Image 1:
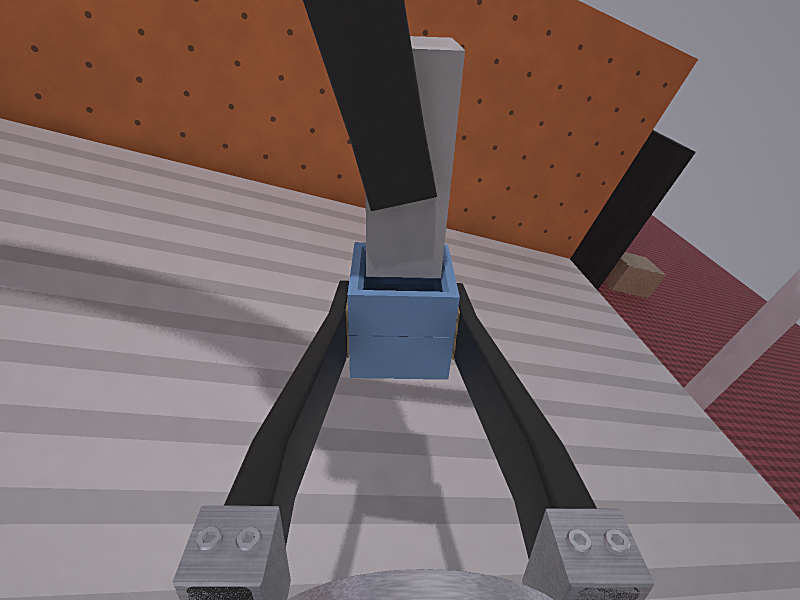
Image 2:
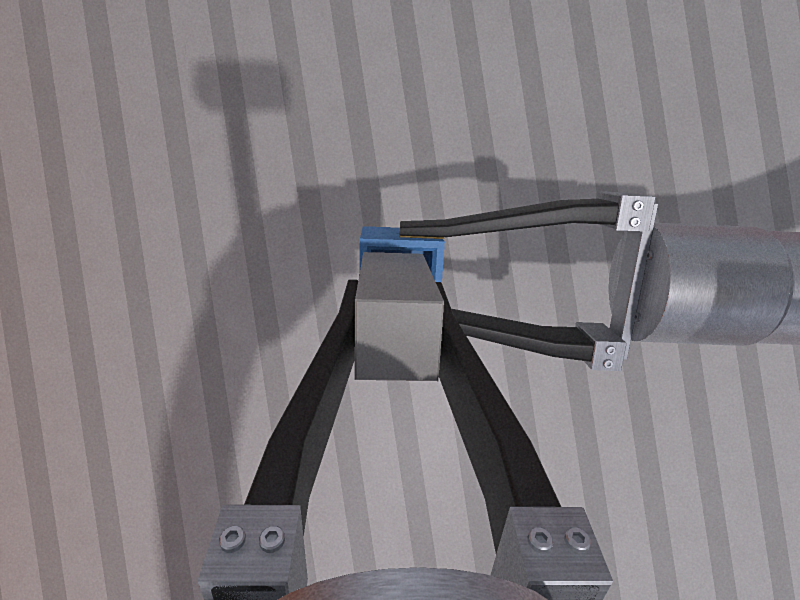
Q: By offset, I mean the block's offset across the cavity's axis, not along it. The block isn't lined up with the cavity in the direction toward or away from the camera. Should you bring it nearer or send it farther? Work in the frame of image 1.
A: Nearer
